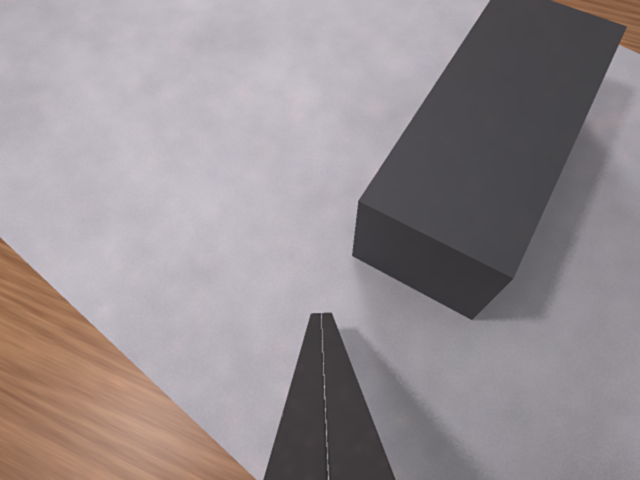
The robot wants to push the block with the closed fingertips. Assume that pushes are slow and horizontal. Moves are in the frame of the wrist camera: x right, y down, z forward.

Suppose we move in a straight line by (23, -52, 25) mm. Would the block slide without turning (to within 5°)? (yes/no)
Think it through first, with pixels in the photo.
The push goes from (321, 328) to (373, 199).
In the photo, it goes mostly up.
The center of mass is at (487, 143). Projected to the push's height, it's at (481, 154).
The push's line passes left of the center of mass.
Pushing up, left of the center of mass, turns it clockwise.
Answer: no
